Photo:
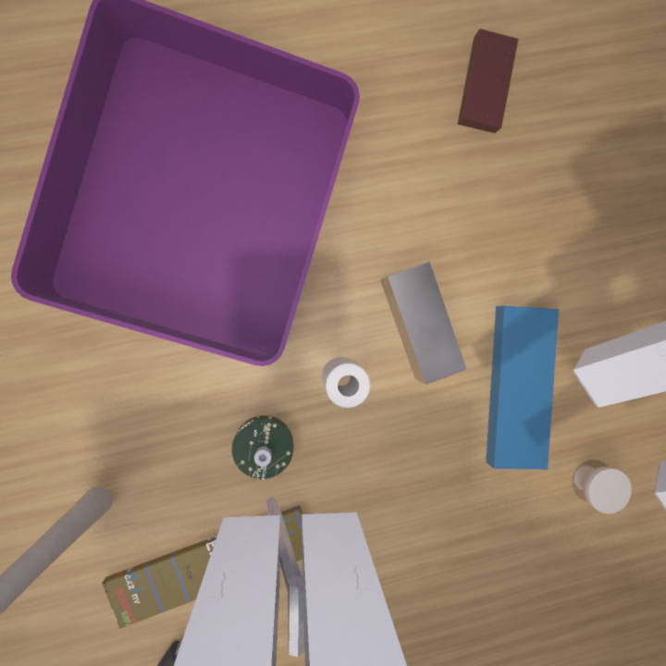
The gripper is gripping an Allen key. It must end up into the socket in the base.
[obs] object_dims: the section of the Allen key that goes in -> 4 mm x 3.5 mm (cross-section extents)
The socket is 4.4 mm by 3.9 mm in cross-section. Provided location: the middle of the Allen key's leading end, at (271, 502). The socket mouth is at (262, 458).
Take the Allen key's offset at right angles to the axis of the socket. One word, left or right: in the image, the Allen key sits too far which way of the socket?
right

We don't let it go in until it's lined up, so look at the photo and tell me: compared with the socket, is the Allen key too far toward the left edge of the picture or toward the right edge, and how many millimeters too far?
Toward the right edge, 6 mm

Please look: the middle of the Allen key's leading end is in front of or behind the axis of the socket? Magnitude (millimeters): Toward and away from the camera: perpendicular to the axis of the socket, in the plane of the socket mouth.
in front, 19 mm

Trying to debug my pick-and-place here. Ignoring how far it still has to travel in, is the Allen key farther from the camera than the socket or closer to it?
Closer

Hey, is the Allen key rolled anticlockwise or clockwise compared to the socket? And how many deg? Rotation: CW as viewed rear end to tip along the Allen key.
Can't tell exactly from this view: probably between 10.0 deg clockwise and 22.0 deg anticlockwise. A closer look or another angle would help.

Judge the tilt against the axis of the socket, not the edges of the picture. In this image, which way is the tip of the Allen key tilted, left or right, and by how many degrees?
Left, 11.1 degrees

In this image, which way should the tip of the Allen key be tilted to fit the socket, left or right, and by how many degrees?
Right, 11.1 degrees

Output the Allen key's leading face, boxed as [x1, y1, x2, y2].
[265, 497, 276, 508]

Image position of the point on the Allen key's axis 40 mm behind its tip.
(297, 591)

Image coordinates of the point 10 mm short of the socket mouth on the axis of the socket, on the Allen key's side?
(261, 465)

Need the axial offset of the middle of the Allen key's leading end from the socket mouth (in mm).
89 mm

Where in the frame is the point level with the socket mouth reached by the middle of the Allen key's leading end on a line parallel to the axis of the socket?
(279, 425)

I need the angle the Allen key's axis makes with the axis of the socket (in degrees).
11.1 deg
